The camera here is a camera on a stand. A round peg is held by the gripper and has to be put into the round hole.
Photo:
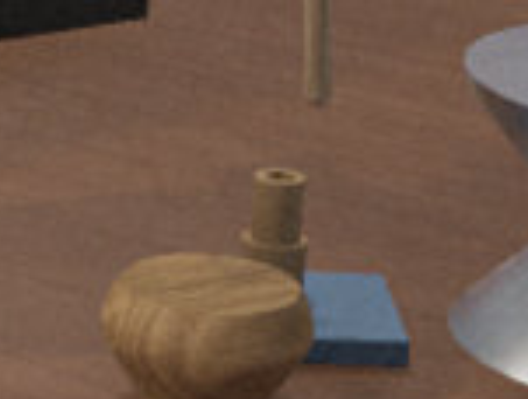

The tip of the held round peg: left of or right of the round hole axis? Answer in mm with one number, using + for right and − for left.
8
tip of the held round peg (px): (318, 106)
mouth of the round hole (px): (280, 176)
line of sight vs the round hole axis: 73°
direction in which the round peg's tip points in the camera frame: [0.05, 0.83, 0.56]

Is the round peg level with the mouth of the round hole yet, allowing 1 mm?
no
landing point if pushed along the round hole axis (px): (311, 178)
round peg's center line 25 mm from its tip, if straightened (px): (328, 2)
